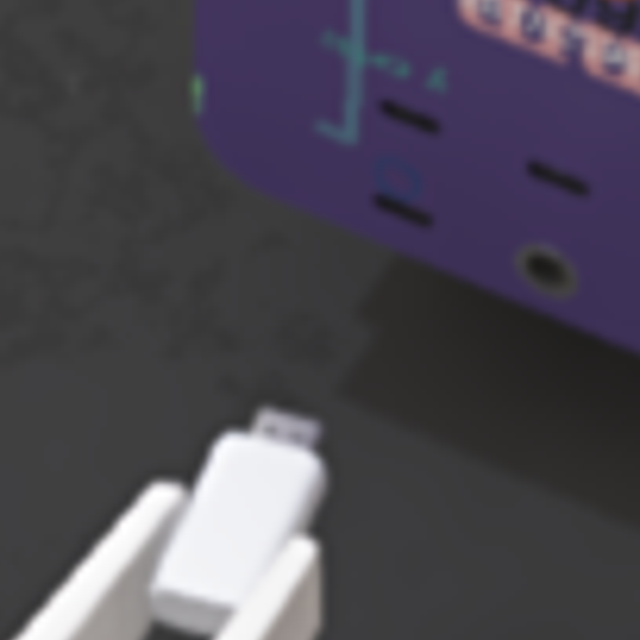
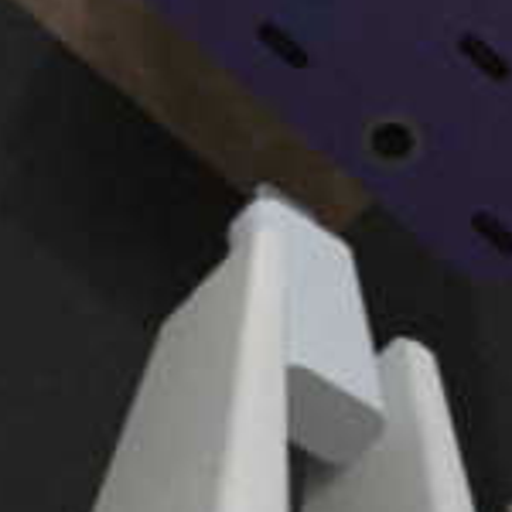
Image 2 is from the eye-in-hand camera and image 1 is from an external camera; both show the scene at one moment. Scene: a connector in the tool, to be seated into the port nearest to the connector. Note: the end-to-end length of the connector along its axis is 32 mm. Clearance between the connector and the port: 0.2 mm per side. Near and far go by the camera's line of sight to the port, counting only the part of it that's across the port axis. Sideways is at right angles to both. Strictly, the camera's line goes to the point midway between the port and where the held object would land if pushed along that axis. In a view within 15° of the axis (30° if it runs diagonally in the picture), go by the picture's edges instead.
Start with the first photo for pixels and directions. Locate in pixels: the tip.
(292, 422)

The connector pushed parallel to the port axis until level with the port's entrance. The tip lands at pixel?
(427, 227)

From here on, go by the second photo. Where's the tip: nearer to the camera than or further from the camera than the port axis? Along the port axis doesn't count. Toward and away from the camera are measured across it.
Further

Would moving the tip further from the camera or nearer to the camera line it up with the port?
Nearer

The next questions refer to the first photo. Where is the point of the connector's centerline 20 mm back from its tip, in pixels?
(237, 539)

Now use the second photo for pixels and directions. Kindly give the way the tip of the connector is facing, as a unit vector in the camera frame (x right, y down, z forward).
[-0.11, -0.39, 0.91]

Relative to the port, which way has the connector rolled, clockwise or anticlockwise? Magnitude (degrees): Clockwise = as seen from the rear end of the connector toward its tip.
Anticlockwise, 3.5°

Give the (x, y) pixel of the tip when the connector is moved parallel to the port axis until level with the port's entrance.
(296, 69)

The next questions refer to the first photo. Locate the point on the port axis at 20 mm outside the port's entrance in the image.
(330, 314)

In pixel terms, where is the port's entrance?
(403, 210)

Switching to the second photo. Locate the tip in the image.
(283, 206)

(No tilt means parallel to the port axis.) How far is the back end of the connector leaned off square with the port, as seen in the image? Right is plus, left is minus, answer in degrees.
8.4°

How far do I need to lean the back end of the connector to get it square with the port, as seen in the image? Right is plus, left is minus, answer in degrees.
-8.4°

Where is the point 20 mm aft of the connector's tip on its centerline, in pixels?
(302, 323)

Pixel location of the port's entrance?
(283, 46)

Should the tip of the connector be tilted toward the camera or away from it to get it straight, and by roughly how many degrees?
Away from the camera, 3.7°

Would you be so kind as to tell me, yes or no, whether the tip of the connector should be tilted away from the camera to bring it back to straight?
Yes
